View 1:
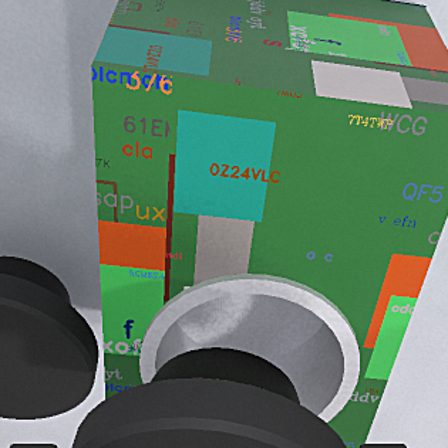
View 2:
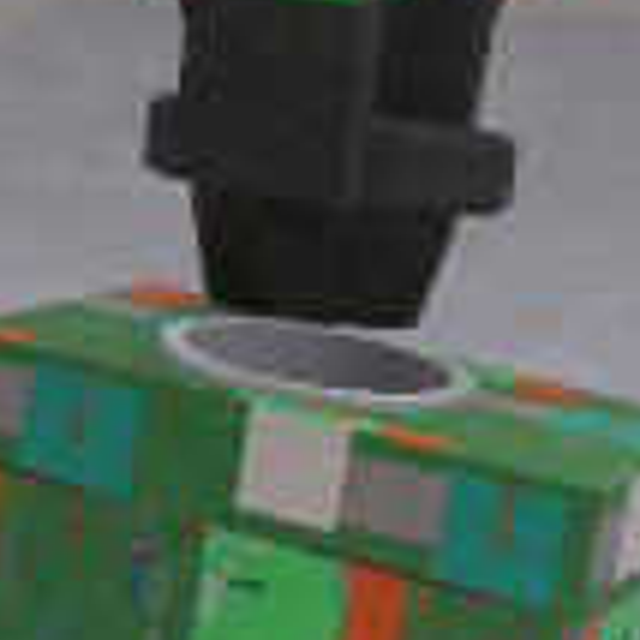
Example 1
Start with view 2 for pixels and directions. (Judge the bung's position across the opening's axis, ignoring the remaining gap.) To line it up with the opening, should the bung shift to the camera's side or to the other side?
the camera's side

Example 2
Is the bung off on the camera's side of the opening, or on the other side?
the other side

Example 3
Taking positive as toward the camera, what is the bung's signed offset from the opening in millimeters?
-4.8 mm

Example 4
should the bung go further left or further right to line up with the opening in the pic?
further right

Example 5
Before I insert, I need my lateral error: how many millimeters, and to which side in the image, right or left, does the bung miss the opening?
1.6 mm, left

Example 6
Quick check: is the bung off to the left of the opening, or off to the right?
It's off to the left.

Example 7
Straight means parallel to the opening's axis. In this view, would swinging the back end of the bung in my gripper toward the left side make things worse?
Yes

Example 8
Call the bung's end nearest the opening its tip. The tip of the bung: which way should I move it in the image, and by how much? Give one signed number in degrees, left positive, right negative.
3°

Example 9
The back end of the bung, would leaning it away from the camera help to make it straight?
No

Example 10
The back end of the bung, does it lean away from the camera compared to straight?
Yes
